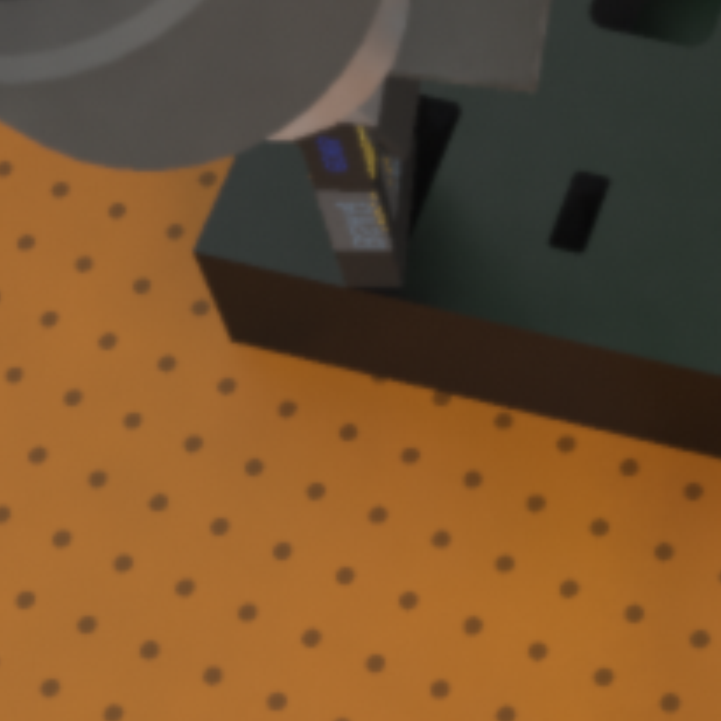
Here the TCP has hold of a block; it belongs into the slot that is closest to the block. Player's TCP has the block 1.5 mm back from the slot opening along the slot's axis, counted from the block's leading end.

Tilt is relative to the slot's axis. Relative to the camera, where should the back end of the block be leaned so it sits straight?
Away from the camera
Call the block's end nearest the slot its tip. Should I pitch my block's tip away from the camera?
No.
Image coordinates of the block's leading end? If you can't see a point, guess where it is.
[381, 213]
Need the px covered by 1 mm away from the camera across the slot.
3.9
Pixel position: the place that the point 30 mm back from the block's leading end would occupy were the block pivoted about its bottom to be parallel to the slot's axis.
[358, 139]
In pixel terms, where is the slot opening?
[397, 170]
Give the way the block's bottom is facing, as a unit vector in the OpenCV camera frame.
[-0.01, 0.48, 0.88]
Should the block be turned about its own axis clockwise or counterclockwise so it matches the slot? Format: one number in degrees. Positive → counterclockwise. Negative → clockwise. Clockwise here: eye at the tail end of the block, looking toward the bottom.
-15
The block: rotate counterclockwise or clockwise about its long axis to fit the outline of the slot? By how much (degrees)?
clockwise, 15°
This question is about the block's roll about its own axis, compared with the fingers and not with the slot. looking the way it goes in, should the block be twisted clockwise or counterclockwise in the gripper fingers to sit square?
clockwise
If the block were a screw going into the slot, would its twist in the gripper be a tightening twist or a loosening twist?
It would be a loosening twist of 8 degrees.
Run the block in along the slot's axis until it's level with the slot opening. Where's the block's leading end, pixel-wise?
[382, 216]
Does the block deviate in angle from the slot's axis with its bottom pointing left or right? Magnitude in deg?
left, 1°
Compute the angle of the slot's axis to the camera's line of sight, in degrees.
33°
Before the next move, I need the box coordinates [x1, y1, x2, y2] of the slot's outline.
[328, 87, 465, 256]
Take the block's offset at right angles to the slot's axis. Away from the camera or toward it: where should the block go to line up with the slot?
Away from it
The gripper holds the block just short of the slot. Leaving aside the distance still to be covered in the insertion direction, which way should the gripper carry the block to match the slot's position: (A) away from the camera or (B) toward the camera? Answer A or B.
A
